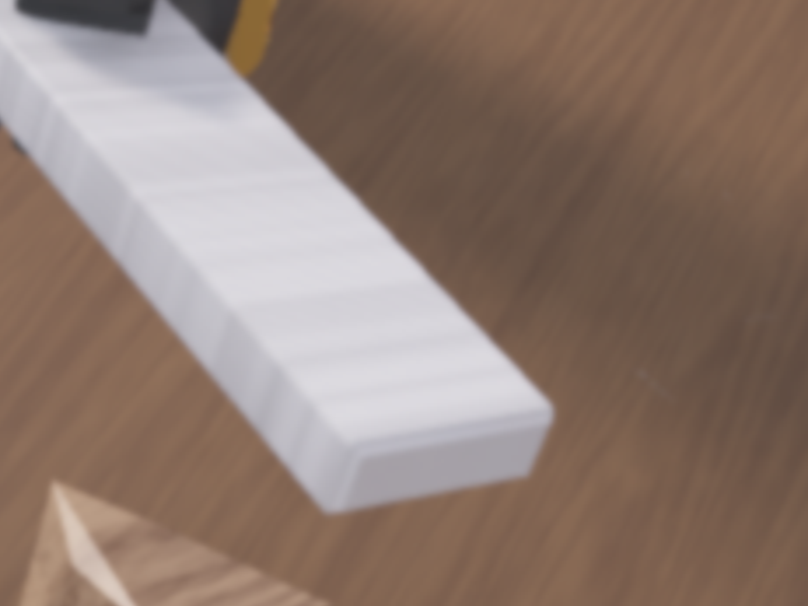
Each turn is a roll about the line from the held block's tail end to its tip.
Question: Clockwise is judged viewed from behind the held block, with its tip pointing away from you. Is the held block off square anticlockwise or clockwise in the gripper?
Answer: anticlockwise
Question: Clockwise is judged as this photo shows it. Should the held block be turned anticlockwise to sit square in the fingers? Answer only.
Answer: yes
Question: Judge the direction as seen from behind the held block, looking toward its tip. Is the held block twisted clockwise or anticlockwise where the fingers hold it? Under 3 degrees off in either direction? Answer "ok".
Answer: anticlockwise
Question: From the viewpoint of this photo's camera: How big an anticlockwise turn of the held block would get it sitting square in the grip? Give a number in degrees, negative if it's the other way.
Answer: 12.3
